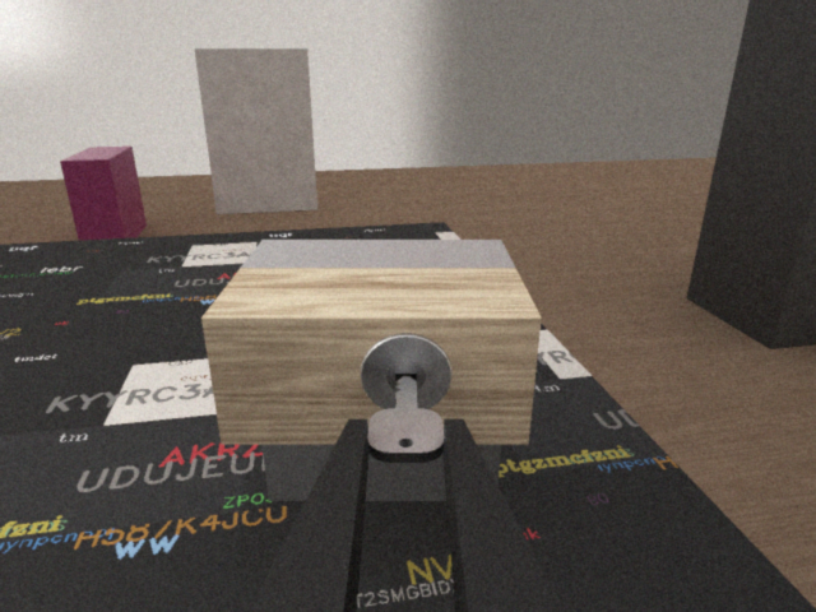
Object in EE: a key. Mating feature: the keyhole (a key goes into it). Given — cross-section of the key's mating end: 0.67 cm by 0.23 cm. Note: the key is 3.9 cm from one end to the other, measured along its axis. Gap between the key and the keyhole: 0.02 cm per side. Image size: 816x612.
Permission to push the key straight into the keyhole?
Yes. It's lined up and straight, so slide it straight in.
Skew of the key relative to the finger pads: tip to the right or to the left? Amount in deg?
0.1 deg left
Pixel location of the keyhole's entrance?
[406, 376]
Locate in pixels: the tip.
[405, 379]
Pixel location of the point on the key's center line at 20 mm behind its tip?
[405, 415]
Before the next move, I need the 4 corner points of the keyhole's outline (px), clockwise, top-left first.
[395, 373], [417, 373], [417, 380], [395, 380]
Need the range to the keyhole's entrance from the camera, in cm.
18.8 cm
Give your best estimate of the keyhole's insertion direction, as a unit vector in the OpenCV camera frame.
[0.00, -0.40, 0.91]
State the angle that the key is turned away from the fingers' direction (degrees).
0.1
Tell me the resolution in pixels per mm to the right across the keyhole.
3.1
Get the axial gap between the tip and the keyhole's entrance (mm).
1.8
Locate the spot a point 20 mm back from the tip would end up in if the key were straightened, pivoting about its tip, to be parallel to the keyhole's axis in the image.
[405, 415]
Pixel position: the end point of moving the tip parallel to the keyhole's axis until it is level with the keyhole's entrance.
[405, 376]
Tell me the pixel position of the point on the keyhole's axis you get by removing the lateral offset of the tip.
[406, 379]
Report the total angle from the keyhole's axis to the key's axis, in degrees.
0.1
